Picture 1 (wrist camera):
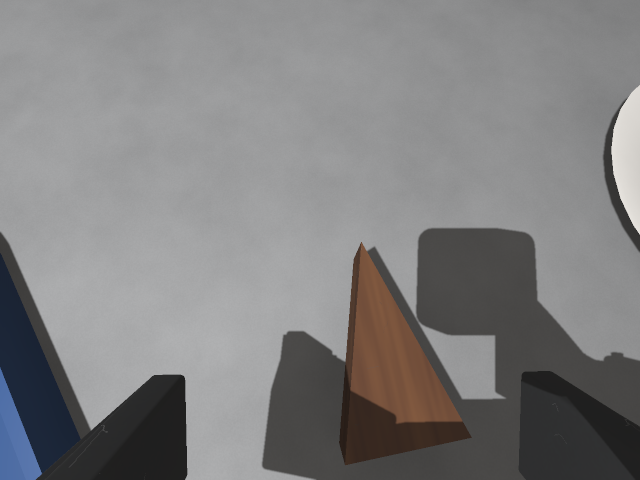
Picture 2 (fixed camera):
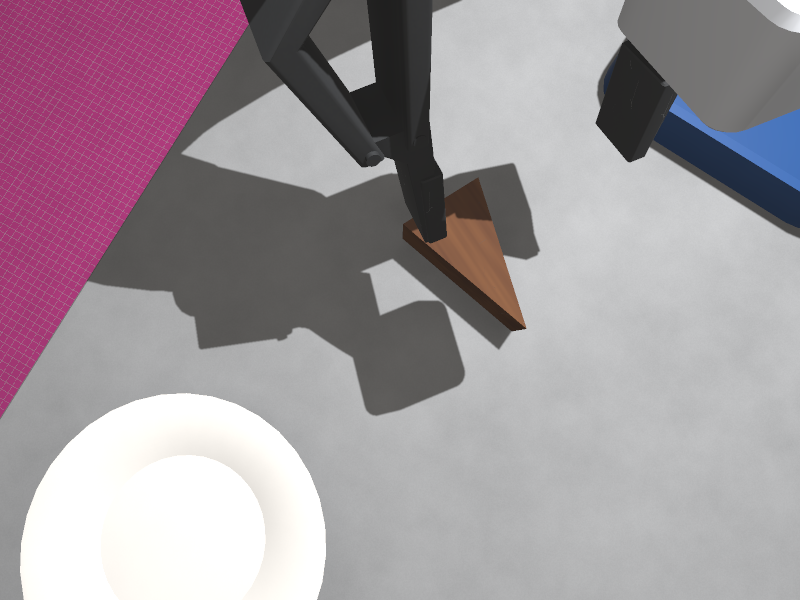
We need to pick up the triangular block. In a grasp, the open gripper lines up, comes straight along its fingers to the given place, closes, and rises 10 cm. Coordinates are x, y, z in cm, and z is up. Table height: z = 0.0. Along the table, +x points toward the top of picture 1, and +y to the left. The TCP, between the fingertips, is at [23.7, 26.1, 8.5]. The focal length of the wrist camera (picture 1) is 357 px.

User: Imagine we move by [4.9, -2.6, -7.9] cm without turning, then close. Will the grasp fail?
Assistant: No.

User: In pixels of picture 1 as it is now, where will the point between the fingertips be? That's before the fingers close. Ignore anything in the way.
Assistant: [387, 284]

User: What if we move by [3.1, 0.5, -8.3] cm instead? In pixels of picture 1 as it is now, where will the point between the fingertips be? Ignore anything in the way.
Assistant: [324, 322]

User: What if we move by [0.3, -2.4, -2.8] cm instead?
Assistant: [418, 395]

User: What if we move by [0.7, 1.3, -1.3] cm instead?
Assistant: [304, 389]

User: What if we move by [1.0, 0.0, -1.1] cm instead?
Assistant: [349, 378]
